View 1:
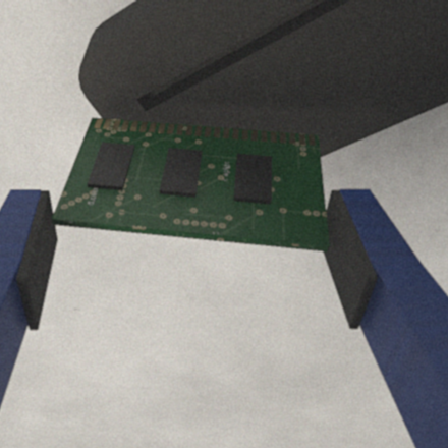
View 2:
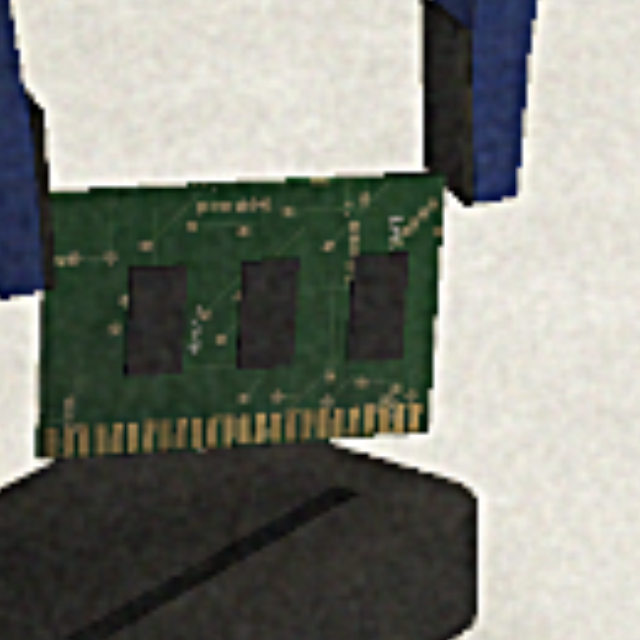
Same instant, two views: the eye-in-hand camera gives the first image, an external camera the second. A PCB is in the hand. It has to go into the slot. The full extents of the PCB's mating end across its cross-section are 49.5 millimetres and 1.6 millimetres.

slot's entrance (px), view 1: (243, 49)
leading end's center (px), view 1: (202, 128)
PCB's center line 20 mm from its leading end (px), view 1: (193, 189)
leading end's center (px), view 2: (234, 445)
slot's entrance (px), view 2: (216, 563)
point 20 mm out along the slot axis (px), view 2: (214, 405)
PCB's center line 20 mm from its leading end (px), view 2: (243, 284)
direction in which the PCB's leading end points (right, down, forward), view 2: [-0.05, 0.95, 0.31]
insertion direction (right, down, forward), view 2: [0.01, 0.92, 0.40]
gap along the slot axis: 8 mm
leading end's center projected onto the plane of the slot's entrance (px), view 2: (235, 504)
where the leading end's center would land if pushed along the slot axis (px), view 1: (202, 110)
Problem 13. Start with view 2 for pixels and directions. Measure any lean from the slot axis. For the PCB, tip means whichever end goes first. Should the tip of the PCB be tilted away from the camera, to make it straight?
Yes
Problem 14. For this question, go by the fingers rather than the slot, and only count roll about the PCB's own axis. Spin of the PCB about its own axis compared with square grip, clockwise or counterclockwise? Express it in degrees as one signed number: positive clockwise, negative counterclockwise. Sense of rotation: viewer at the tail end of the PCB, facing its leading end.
-0.5
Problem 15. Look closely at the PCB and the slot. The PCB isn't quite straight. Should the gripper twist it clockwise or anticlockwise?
anticlockwise
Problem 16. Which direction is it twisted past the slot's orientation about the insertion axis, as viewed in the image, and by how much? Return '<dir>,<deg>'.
clockwise,32.2
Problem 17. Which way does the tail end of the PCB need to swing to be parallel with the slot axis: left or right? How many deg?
3.4° left
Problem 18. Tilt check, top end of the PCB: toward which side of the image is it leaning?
Right
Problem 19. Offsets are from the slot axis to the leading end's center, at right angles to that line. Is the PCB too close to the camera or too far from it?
Too far
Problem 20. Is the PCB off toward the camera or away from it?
away
